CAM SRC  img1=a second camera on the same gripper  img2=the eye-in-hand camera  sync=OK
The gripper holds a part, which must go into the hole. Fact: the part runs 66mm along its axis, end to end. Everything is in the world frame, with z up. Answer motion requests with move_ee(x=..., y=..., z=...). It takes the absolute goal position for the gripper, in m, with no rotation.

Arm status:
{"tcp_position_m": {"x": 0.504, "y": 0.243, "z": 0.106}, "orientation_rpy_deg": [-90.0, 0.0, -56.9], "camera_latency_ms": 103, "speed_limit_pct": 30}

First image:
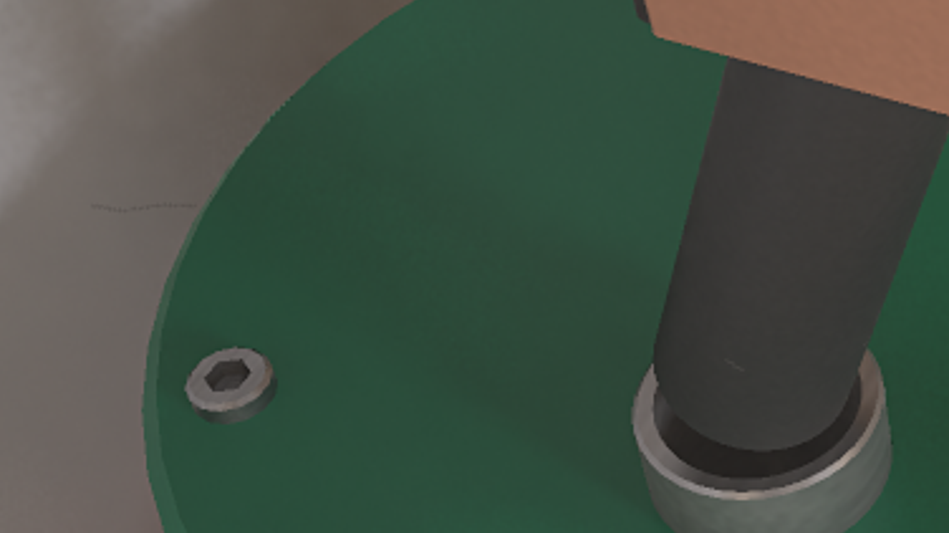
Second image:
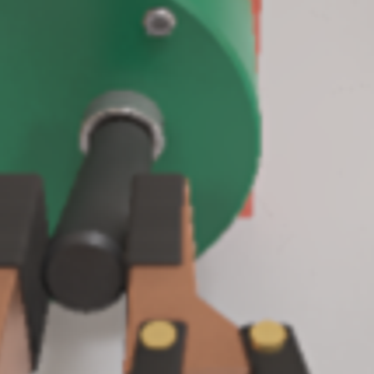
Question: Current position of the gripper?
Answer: {"x": 0.504, "y": 0.243, "z": 0.106}
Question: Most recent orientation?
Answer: [-90.0, 0.0, -56.9]
